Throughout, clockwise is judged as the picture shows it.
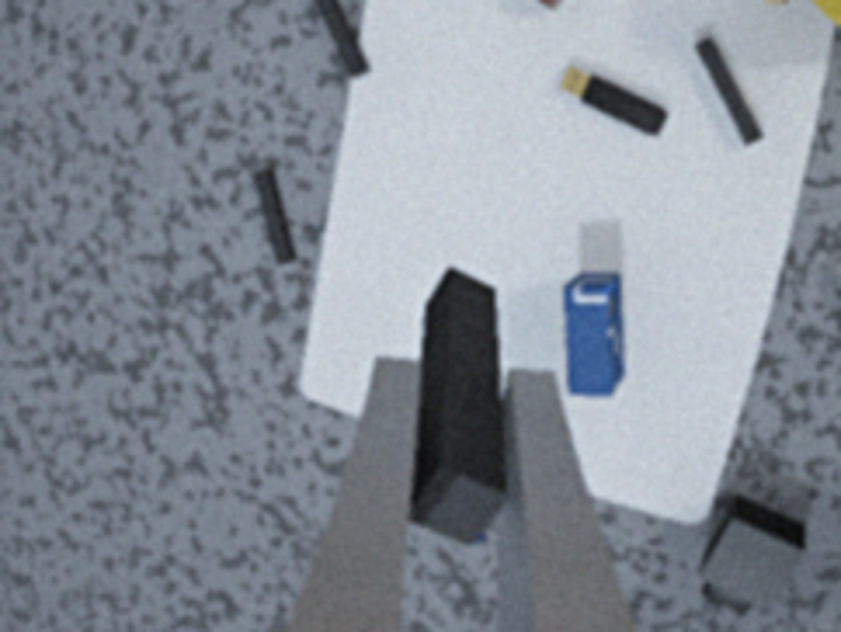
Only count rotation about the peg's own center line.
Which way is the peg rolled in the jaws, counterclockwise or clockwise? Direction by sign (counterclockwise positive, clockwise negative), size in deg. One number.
-22.6

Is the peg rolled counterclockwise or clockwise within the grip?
Clockwise
